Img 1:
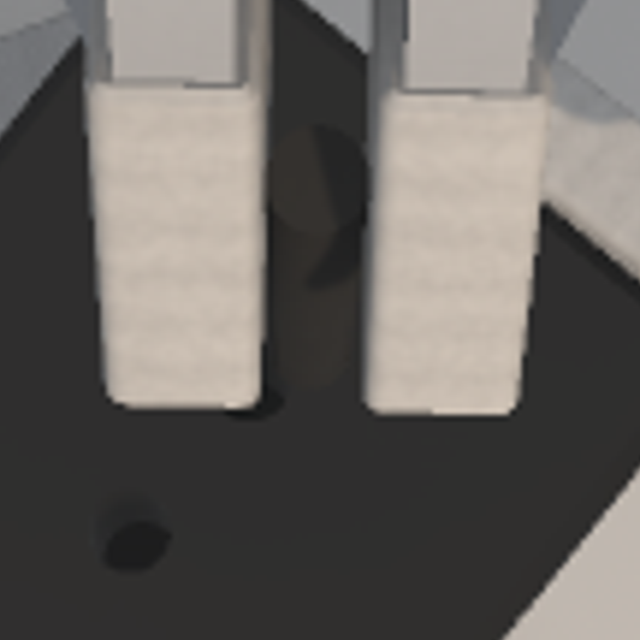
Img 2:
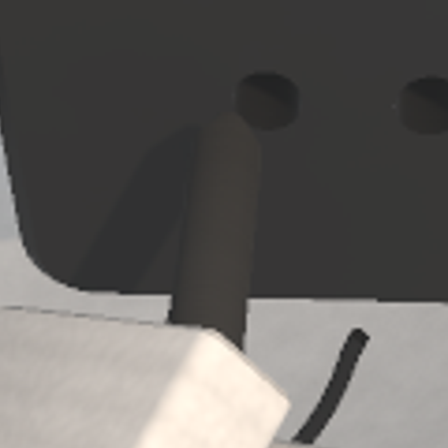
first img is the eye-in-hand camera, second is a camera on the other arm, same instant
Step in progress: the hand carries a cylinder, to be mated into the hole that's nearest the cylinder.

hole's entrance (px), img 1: (249, 379)
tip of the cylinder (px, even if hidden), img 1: (309, 358)
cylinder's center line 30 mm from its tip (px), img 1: (316, 212)
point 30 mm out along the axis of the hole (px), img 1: (238, 252)
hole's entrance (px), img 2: (266, 101)
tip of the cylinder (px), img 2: (229, 124)
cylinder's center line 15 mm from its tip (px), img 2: (212, 277)
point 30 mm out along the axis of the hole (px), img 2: (244, 413)
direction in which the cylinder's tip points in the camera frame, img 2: [0.03, -0.82, 0.57]
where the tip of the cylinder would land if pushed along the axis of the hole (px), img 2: (234, 67)
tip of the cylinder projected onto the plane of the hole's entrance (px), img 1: (308, 380)
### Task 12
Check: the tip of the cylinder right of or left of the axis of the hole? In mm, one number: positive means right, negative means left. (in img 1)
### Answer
3.7
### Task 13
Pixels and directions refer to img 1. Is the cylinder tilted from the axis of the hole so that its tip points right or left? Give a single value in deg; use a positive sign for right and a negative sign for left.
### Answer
0
